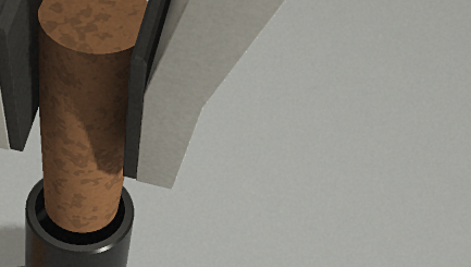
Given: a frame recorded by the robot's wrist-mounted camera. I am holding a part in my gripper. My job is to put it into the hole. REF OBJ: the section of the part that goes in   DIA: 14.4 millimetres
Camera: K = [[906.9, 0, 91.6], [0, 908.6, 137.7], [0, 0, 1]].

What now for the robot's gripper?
It's lined up and straight, so push it straight in.
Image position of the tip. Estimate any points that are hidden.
(81, 202)
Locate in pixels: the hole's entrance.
(80, 207)
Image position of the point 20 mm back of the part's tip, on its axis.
(87, 120)
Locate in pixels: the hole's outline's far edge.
(82, 172)
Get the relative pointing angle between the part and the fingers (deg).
12
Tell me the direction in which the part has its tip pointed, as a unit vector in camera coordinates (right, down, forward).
[-0.05, 0.66, 0.75]
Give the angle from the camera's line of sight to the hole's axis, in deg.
37
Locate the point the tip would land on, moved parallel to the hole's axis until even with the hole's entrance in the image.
(81, 208)
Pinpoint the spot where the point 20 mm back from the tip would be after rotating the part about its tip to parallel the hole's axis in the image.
(87, 120)
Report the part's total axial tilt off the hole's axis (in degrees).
0
